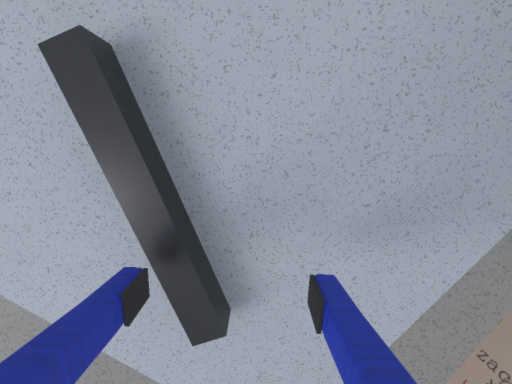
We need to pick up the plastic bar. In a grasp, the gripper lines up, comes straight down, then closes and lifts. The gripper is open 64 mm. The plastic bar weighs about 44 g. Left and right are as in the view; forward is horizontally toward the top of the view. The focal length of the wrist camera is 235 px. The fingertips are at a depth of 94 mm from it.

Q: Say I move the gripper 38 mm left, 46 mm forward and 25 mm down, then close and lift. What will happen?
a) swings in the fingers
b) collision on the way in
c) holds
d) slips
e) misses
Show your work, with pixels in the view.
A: Open fingertips: [83, 161] and [220, 166]
Their height above the table: 7 mm
Way in: clear.
The fingers overlap it by 12 mm from their tips.
Width at the pads: 22 mm
Once gripped, the pads press on it head-on.
Weight: about 44 g
Center of mass: [154, 204], 20 mm horizontally from the middle of where it's gripped
The pads can hold that.
Answer: c

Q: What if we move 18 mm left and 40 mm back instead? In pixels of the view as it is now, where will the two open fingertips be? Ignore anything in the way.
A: [118, 362] and [263, 368]

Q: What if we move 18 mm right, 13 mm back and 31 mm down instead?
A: [211, 269] and [329, 274]

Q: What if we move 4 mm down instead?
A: [153, 276] and [306, 281]

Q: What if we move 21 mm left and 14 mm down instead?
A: [117, 263] and [255, 268]
